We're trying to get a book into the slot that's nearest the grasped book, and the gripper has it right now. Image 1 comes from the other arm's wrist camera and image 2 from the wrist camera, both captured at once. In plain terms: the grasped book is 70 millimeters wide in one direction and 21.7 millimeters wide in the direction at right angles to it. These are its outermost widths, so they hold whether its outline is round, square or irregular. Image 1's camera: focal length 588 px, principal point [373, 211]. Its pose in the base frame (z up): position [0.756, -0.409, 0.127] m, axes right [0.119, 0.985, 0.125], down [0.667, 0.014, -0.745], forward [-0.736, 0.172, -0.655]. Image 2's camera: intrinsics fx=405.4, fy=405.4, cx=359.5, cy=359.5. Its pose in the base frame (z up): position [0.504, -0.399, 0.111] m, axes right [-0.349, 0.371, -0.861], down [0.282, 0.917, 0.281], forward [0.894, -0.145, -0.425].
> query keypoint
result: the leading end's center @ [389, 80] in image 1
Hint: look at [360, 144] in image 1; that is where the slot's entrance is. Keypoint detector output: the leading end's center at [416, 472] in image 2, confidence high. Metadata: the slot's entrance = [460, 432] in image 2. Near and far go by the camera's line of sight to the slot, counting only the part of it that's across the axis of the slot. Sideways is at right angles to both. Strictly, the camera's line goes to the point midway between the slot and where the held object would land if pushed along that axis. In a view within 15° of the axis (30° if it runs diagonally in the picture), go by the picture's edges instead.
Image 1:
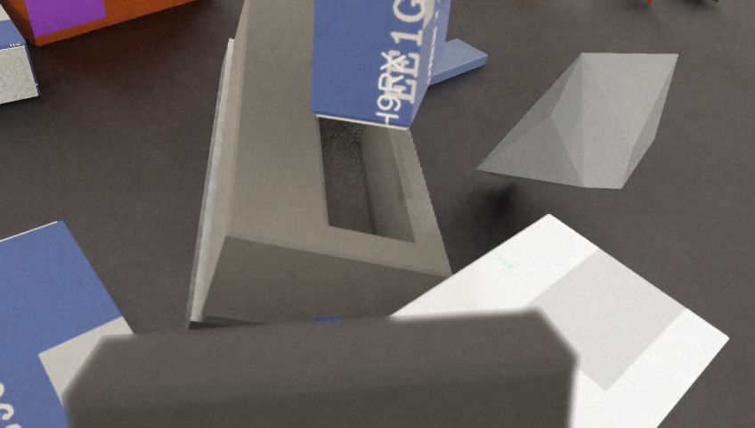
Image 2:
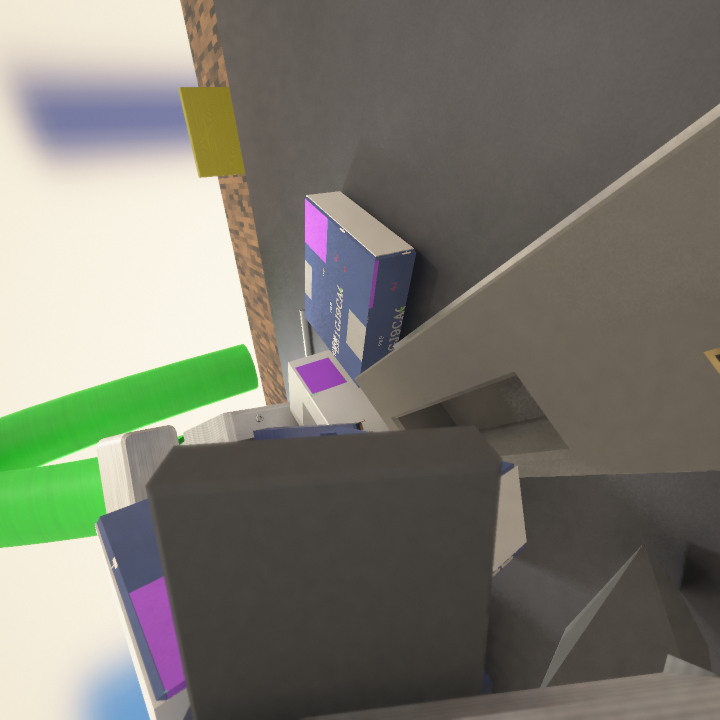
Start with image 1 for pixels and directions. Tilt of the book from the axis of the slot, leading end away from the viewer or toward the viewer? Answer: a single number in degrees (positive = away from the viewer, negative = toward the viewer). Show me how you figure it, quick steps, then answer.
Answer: If it were straight, the book would be seen about 66° from end-on
It's seen about 74° from end-on
Its rear end leans 74 - 66 = 8° away from the viewer, so its leading end points toward the viewer
Answer: -8

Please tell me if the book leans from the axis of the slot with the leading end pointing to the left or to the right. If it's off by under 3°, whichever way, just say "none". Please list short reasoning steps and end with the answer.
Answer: Leading end at [389, 80]
10 mm back along its center line: [393, 41]
If it were straight, that would be at [404, 46]
The difference has a component of 12.4 px to the left
At about 3.95 px/mm, that's 12.4 / 3.95 = 3.1 mm
Its rear end leans asin(3.1 / 10) = 18° that way, so its leading end points to the right
Answer: Right

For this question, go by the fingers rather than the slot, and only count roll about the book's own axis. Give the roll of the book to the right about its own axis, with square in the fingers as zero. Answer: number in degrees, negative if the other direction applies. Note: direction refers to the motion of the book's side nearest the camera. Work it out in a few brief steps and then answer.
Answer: Across its leading end, its midline runs from [352, 74] to [426, 85]
Square in the fingers, that would run from [355, 73] to [424, 87]
So it's rolled about 12° to the right
Answer: +12

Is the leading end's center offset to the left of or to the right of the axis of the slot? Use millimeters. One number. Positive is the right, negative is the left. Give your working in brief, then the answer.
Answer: Leading end at [389, 80], slot at [360, 144]
Gap along the axis ≈ 21.4 mm
Pushed straight in, it lands at [360, 144]
Its miss has a component of 0.3 px to the left
Scale that way ≈ 3.52 px/mm
Offset = 0.3 / 3.52 = 0.1 mm
Answer: -0.1

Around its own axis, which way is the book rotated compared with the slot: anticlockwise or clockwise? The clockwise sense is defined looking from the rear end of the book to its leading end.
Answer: Clockwise
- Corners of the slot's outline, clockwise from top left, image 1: [316, 71], [381, 90], [418, 239], [330, 221]
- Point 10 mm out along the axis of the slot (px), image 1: [373, 115]
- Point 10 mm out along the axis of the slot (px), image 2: [440, 450]
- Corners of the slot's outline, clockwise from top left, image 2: [394, 420], [513, 378], [566, 452], [426, 466]
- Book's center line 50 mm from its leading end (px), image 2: [269, 551]
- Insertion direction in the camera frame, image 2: [0.74, -0.50, 0.45]
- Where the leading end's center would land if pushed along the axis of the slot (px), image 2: [460, 432]

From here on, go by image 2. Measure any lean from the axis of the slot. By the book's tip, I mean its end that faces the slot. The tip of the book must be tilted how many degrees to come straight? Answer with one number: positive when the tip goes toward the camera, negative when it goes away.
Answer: +16°

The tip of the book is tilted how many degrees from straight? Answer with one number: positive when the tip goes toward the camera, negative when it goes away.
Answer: -16°

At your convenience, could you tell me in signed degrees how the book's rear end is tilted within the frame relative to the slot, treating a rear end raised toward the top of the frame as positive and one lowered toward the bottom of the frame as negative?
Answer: +11°

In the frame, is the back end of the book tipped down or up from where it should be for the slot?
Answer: up
